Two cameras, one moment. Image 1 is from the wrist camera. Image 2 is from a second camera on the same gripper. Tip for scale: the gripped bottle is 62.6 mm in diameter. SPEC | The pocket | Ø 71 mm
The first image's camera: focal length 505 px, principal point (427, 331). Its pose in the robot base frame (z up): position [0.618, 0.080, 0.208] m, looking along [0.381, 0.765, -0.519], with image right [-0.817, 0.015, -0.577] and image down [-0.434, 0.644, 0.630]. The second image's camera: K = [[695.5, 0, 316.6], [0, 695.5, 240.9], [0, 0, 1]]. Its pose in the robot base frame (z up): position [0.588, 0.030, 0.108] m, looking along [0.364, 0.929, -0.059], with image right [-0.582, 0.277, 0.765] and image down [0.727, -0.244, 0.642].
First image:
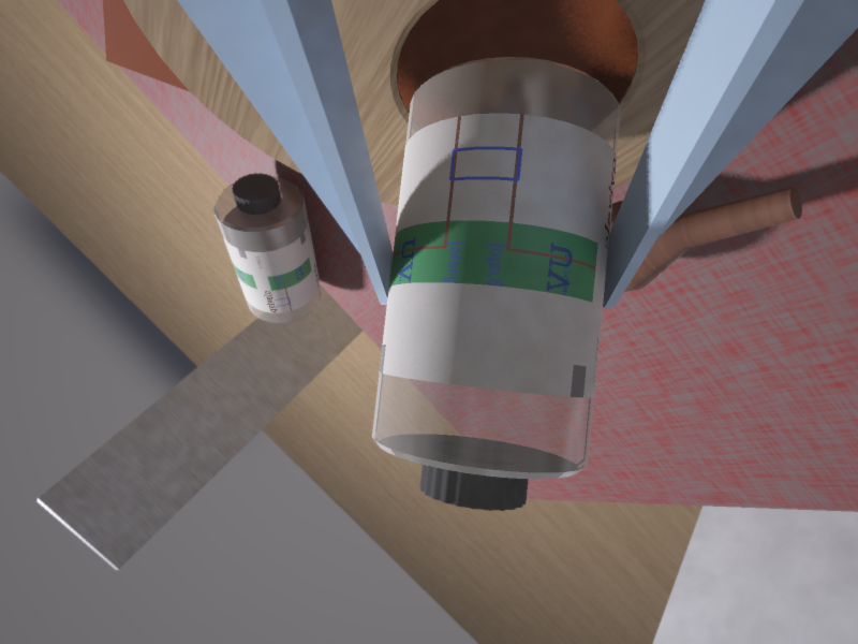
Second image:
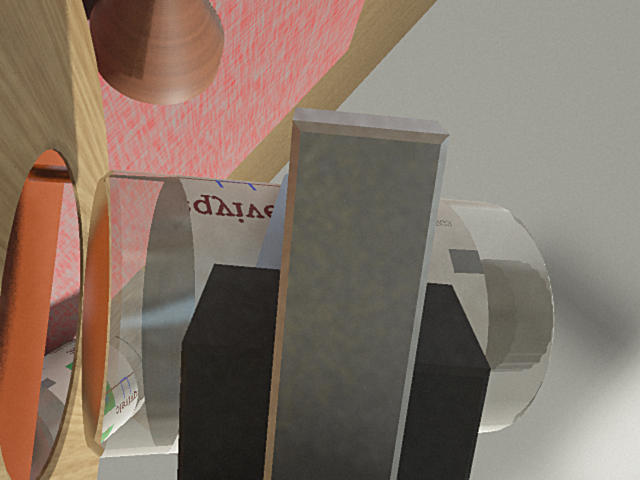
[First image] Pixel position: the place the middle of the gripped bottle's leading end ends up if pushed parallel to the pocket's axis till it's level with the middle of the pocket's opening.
(512, 93)
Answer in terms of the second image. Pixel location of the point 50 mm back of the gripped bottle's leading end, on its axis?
(303, 312)
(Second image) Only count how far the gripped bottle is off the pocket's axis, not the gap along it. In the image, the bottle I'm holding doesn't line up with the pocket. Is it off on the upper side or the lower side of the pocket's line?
upper
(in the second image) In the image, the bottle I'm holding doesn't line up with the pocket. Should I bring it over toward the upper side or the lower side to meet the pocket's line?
lower
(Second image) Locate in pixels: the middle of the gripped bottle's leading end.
(93, 310)
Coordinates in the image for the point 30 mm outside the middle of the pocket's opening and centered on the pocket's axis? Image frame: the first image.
(513, 170)
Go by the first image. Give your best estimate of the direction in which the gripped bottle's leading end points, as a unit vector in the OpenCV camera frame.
[0.11, -0.99, 0.05]
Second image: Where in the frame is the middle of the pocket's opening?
(53, 314)
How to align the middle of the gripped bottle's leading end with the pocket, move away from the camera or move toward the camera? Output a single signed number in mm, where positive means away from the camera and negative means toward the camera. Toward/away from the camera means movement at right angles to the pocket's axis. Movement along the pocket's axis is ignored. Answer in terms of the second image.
-2.6
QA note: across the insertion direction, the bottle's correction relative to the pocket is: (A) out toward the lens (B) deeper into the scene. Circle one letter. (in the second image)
A
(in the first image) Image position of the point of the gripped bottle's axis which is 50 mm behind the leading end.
(495, 275)
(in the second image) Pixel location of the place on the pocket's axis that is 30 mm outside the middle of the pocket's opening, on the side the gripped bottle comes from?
(194, 320)
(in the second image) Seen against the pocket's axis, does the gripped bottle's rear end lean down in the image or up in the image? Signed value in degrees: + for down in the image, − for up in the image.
-2
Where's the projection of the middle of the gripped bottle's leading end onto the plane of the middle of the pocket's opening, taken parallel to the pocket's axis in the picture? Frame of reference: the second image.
(56, 308)
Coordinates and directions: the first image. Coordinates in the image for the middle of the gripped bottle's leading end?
(512, 114)
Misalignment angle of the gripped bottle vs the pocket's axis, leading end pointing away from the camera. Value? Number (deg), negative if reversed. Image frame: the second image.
-15
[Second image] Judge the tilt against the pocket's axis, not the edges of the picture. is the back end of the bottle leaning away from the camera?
yes
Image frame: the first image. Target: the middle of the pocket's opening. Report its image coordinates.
(512, 86)
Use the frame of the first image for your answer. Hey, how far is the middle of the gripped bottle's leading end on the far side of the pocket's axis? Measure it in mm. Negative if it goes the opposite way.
2.9
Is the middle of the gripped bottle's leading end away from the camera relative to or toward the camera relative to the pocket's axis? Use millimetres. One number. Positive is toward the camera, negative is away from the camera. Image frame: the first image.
-2.9
